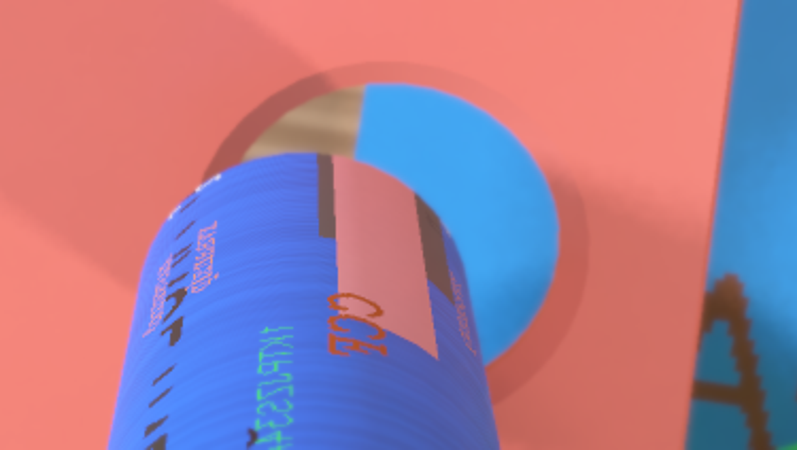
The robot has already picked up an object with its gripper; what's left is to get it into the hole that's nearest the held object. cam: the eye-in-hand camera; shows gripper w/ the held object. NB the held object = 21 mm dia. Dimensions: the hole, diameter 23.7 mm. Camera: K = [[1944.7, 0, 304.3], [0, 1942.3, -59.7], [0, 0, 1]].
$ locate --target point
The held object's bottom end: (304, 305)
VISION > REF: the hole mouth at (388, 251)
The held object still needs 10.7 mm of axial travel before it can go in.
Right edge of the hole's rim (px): (560, 263)
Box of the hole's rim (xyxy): [217, 88, 560, 406]
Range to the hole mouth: 13.5 cm
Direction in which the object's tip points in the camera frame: [0.00, -0.25, 0.97]
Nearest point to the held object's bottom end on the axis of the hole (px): (387, 320)
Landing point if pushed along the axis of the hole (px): (311, 237)
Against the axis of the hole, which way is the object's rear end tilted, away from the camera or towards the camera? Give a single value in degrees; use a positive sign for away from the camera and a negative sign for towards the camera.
-0.4
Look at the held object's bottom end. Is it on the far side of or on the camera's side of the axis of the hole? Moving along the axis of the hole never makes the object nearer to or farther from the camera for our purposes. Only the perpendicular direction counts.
Camera's side
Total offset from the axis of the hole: 5.3 mm
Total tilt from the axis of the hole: 2.8°
